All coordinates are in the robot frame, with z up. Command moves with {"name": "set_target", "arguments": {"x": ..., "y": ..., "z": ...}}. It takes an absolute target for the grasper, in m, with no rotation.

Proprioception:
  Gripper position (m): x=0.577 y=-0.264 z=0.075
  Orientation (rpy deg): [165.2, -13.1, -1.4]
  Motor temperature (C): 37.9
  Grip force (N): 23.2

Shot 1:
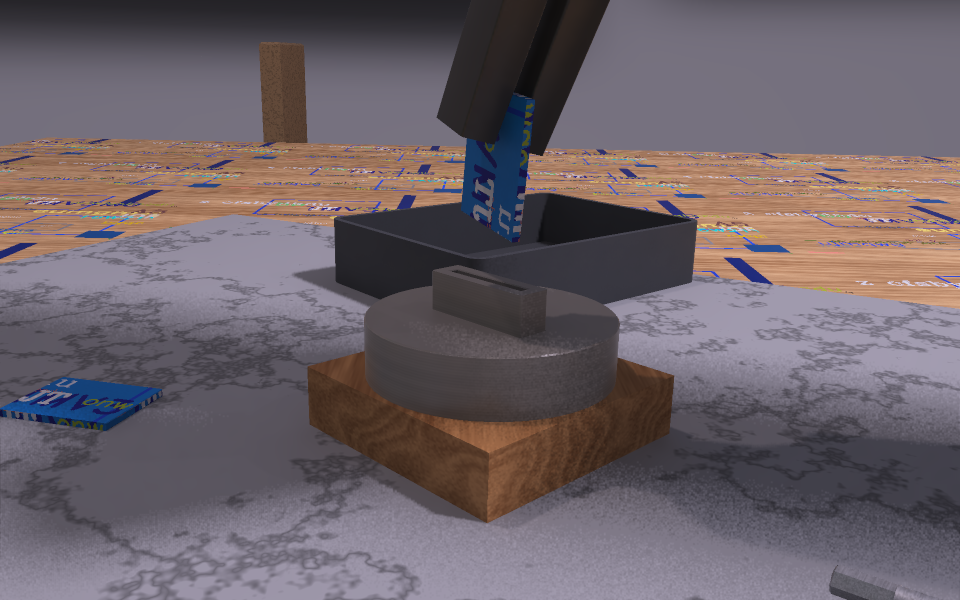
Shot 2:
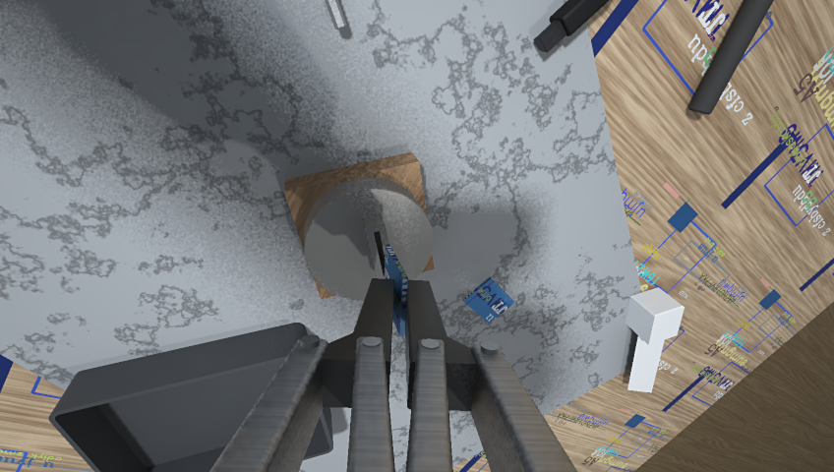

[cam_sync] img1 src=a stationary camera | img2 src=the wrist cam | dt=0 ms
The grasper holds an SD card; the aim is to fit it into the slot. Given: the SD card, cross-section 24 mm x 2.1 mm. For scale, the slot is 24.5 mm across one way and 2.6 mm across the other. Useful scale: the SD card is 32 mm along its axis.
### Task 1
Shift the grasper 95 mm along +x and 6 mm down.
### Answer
{"name": "set_target", "arguments": {"x": 0.672, "y": -0.264, "z": 0.069}}
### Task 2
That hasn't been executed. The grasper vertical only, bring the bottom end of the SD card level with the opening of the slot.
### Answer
{"name": "set_target", "arguments": {"x": 0.577, "y": -0.264, "z": 0.062}}
